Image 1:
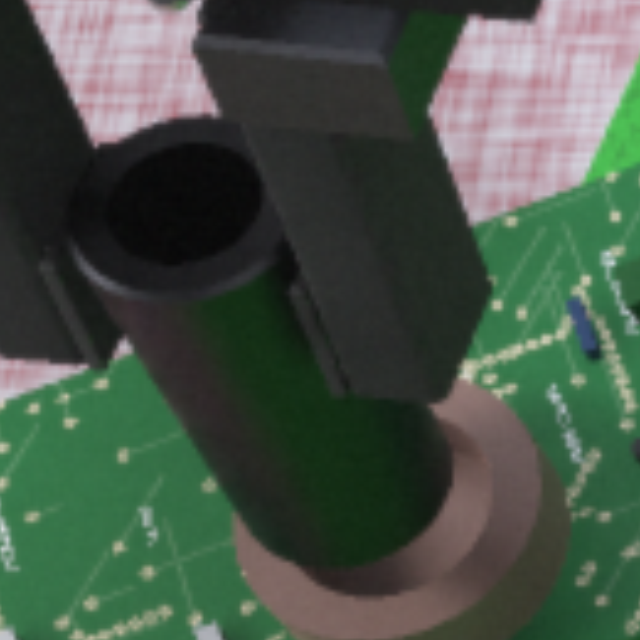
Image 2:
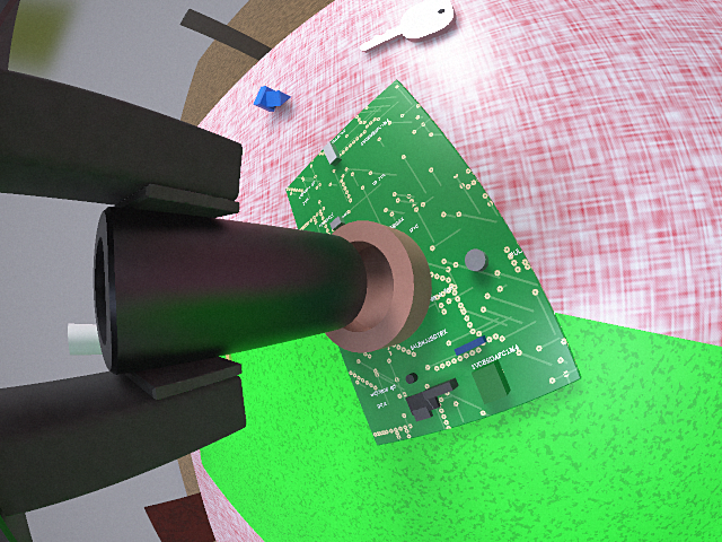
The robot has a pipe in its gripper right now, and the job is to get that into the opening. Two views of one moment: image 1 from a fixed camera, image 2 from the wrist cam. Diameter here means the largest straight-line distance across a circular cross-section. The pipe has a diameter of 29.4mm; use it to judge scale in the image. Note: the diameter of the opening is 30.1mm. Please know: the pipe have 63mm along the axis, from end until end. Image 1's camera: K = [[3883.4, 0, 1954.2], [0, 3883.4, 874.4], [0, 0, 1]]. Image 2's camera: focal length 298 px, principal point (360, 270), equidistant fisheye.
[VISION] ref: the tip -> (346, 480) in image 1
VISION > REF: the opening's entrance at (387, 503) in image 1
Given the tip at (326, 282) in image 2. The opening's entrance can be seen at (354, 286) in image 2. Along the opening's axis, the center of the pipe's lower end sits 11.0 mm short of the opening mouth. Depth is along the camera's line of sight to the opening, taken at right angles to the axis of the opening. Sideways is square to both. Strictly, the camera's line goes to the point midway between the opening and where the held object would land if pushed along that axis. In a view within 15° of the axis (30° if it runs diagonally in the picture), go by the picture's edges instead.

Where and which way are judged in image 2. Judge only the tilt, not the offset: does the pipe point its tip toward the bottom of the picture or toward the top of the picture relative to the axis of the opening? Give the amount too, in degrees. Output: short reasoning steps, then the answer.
Tip at (326, 282)
50 mm back along its center line: (163, 289)
If it were straight, that would be at (158, 273)
The difference has a component of 15.1 px toward the bottom of the picture
At about 5.02 px/mm, that's 15.1 / 5.02 = 3.0 mm
Its tail end leans asin(3.0 / 50) = 3° that way, so its tip points toward the top of the picture
=> up, 3 degrees

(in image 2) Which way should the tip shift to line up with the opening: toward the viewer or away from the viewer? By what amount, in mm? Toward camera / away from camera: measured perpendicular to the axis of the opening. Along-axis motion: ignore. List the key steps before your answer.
Image 2: tip at (326, 282), opening at (354, 286)
Image 1: tip at (346, 480), opening at (387, 503)
Let g be the gap along the axis, d the offset away from image 2's camera, and s the offset downward in image 2
s ≈ -0.9 mm
In image 2 it looks 8.7 mm out along the axis: 0.64 g + 0.77 d + 0.01 s = 8.7
In image 1 it looks 5.7 mm out along the axis: 0.59 g - 0.55 d - 0.59 s = 5.7
Solving: g = 10.9 mm, d = 2.3 mm
=> toward, 2.3 mm

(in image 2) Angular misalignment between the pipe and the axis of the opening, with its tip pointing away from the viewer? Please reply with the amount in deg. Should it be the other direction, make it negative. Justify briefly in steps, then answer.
Tip at (326, 282)
50 mm back along its center line: (163, 289)
If it were straight, that would be at (158, 273)
The difference has a component of 4.5 px toward the viewer
At about 1.06 px/mm, that's 4.5 / 1.06 = 4.2 mm
Its tail end leans asin(4.2 / 50) = 5° that way, so its tip points away from the viewer
=> 5
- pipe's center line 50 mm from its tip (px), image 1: (221, 266)
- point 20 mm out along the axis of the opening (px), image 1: (330, 435)
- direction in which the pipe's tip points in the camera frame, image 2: [0.55, 0.00, 0.83]
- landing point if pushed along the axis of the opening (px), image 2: (349, 283)
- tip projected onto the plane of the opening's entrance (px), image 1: (377, 516)
